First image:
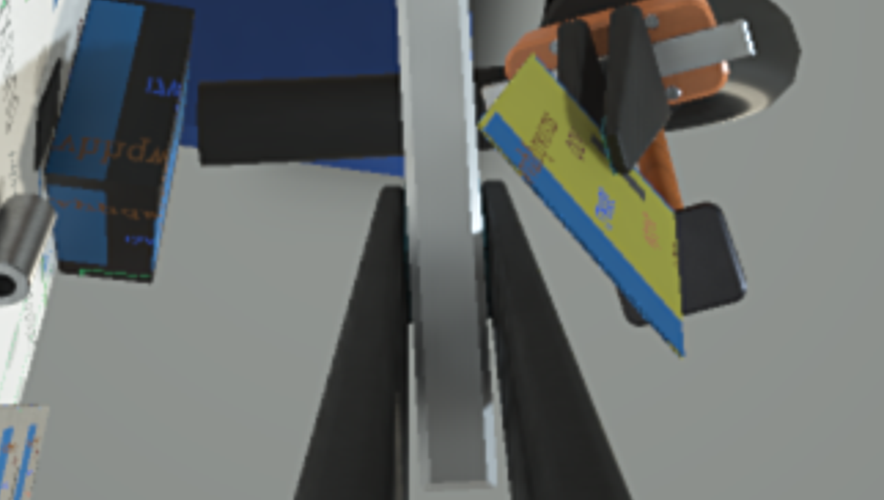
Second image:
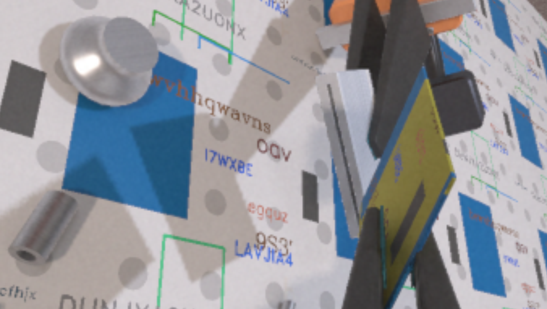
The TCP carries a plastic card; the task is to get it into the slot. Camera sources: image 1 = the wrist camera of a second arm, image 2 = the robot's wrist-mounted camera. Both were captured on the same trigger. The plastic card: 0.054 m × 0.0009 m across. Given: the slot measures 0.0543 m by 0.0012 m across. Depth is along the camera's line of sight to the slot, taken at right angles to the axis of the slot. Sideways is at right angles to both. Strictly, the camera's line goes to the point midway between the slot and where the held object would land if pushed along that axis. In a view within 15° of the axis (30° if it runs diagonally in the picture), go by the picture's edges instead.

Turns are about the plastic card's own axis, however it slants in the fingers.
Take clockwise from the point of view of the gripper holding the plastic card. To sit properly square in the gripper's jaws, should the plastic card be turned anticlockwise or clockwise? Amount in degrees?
Anticlockwise, 26°
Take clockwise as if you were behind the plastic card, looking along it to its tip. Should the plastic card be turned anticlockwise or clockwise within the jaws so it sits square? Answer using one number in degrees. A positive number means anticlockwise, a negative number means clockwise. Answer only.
26
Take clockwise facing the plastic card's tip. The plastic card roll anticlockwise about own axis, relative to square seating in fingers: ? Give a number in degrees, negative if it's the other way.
26
